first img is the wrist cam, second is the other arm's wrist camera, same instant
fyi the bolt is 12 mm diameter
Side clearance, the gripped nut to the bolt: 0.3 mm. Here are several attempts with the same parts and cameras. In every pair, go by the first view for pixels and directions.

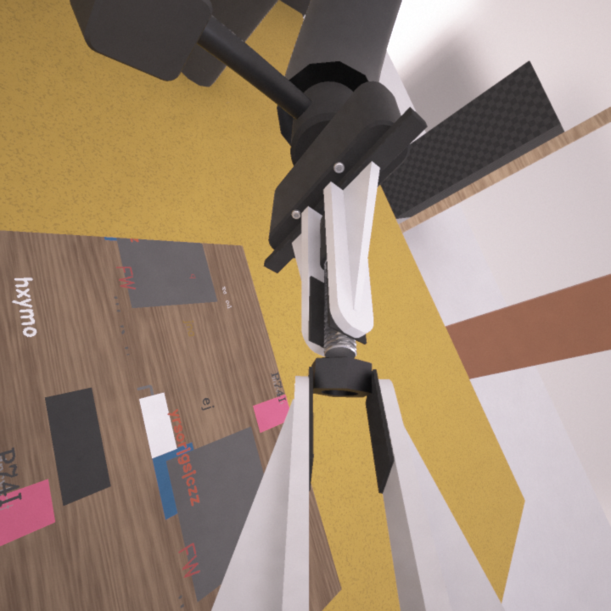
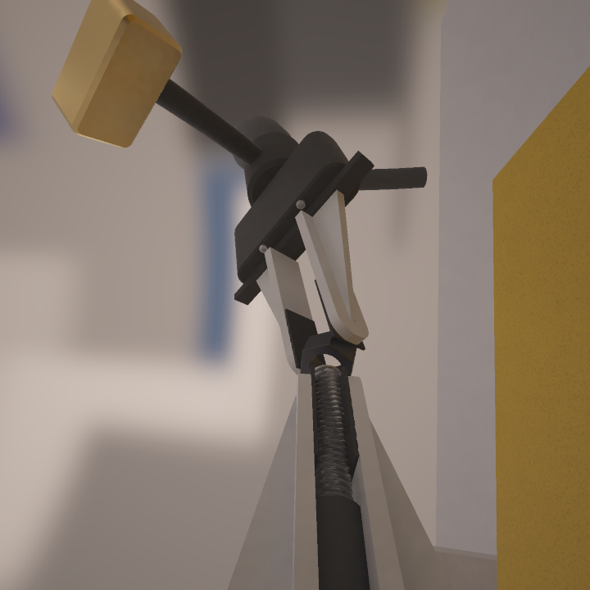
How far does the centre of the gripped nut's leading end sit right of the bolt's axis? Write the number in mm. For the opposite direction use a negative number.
0.1
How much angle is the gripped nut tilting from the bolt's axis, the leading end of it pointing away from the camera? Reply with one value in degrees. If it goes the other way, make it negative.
-17
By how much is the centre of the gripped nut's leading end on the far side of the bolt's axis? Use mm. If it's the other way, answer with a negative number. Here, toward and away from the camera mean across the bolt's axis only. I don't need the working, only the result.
-0.1

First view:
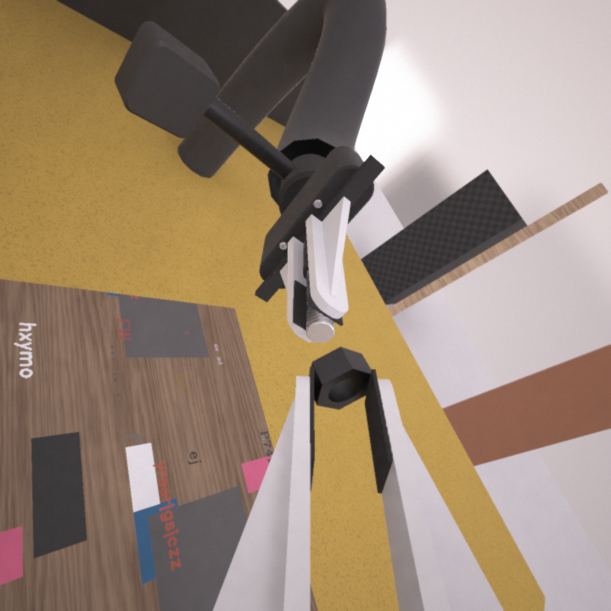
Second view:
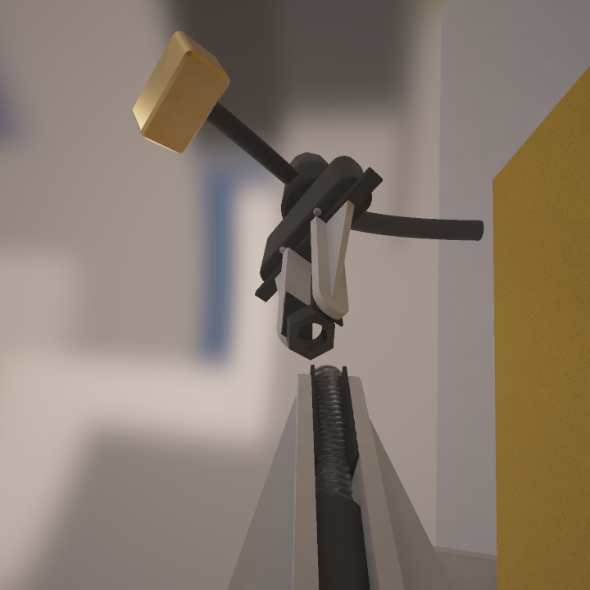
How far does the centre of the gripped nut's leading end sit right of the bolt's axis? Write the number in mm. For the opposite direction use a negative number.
4.6
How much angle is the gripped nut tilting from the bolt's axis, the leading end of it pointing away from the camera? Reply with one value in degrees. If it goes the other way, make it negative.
-6
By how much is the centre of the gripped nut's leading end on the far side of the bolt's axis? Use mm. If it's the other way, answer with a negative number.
-2.7

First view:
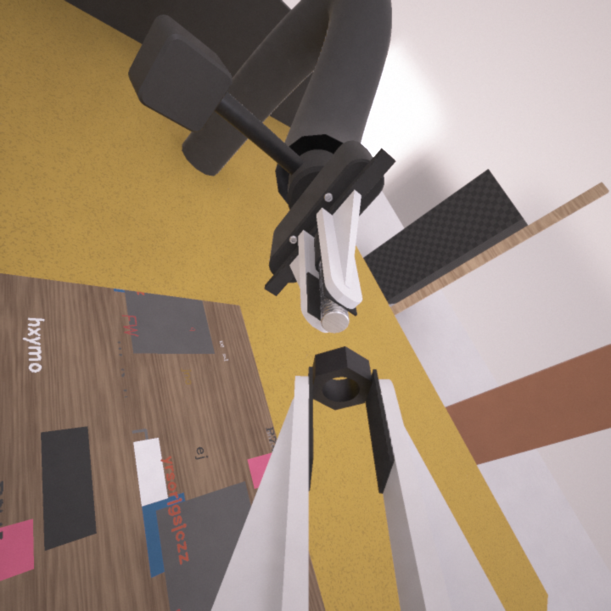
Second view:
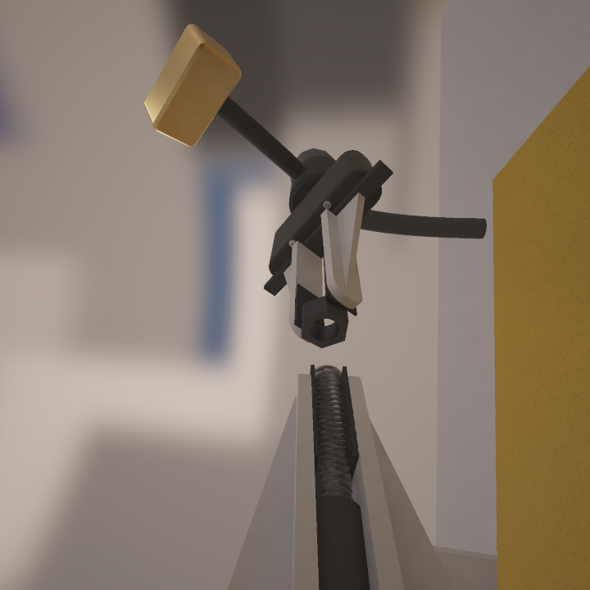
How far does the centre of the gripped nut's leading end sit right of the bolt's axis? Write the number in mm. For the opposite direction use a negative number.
0.0
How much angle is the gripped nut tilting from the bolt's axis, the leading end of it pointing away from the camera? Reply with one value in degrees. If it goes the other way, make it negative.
0
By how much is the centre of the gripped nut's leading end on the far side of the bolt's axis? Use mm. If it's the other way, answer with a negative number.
0.0

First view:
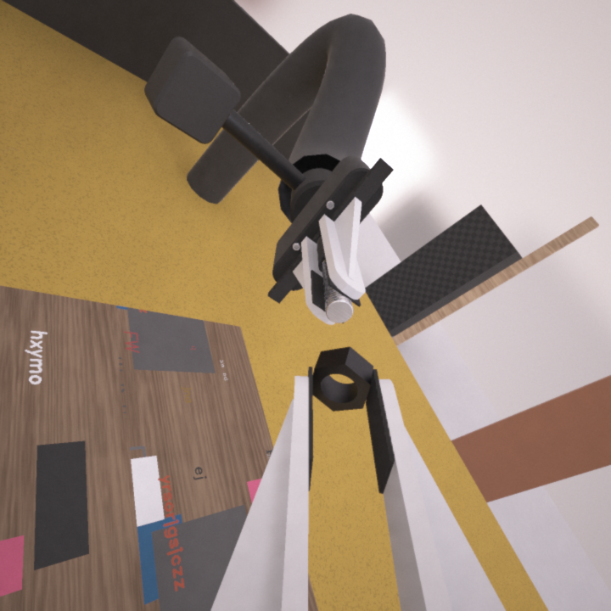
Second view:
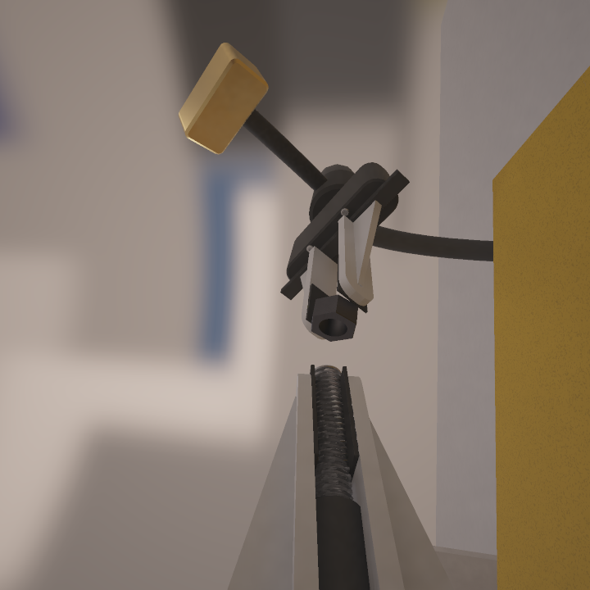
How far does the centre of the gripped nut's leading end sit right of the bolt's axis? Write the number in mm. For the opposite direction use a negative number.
-1.1
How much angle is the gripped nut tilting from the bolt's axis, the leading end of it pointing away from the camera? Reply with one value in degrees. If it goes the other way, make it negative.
4
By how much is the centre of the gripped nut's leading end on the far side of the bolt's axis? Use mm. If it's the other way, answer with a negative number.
5.0
